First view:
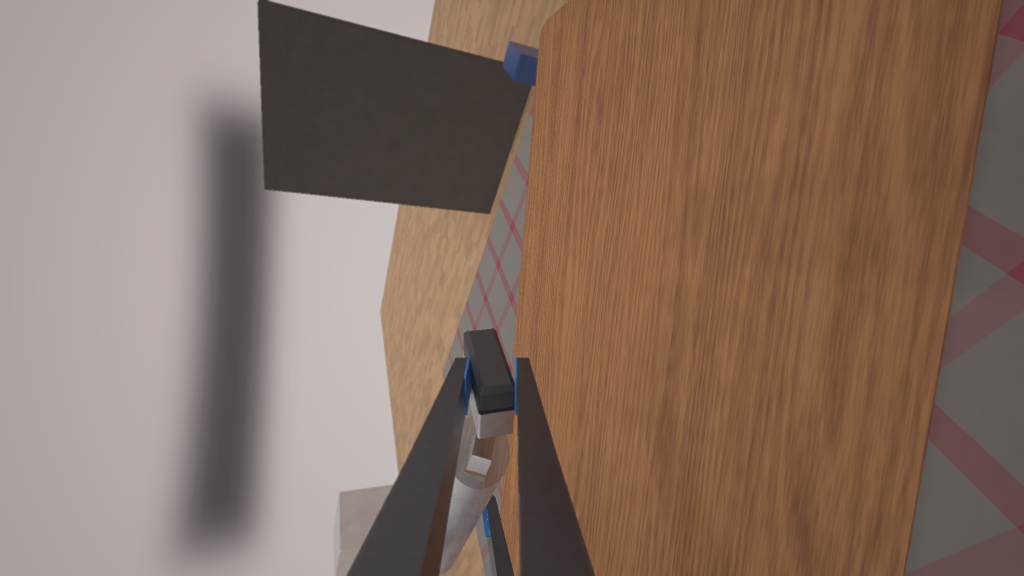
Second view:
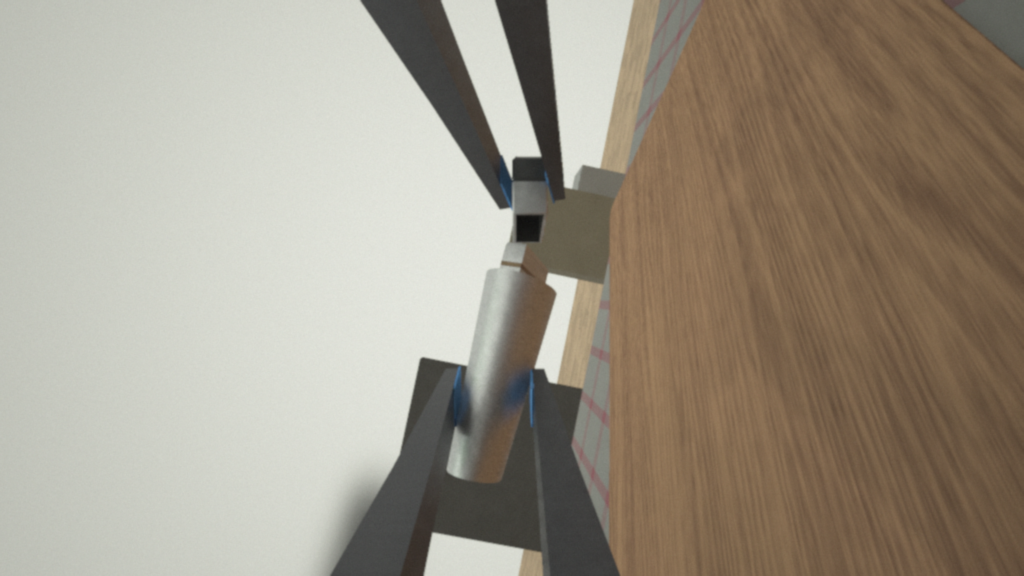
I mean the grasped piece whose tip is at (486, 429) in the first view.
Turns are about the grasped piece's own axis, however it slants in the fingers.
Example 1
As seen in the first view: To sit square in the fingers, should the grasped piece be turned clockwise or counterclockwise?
Counterclockwise
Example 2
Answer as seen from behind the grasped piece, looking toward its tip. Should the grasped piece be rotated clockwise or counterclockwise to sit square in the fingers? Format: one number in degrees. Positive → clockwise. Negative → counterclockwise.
20
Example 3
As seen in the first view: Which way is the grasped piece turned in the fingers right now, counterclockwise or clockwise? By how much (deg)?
20° clockwise
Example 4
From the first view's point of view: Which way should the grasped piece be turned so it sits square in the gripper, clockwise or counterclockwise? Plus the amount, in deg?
20° counterclockwise
